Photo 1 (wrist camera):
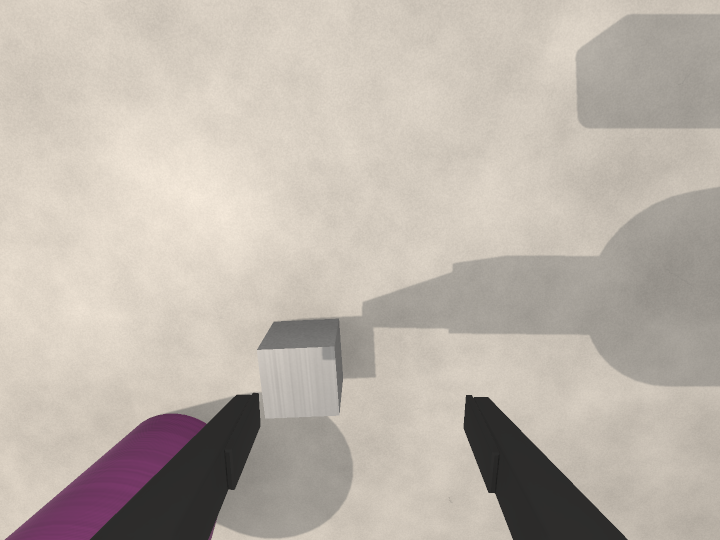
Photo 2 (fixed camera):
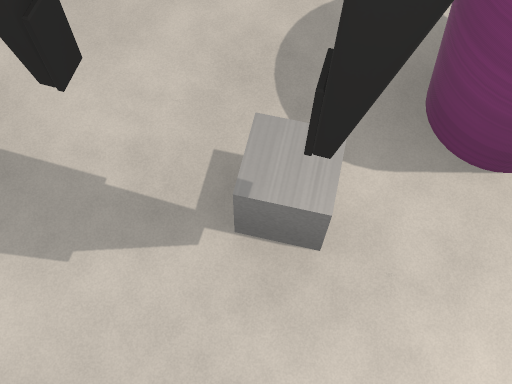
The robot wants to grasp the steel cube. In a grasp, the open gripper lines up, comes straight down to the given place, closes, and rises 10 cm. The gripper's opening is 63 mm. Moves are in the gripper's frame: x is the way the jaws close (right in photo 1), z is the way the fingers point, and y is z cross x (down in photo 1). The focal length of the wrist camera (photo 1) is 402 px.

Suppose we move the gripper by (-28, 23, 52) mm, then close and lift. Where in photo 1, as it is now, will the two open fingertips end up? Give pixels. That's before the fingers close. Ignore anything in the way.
(230, 387) and (370, 388)

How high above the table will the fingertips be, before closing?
21 mm

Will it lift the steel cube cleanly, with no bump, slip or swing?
Yes.

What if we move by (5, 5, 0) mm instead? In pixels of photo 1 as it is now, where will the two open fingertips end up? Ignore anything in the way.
(278, 423) and (480, 425)

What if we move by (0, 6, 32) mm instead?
(281, 375) and (443, 376)

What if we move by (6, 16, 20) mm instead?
(291, 417) and (463, 419)
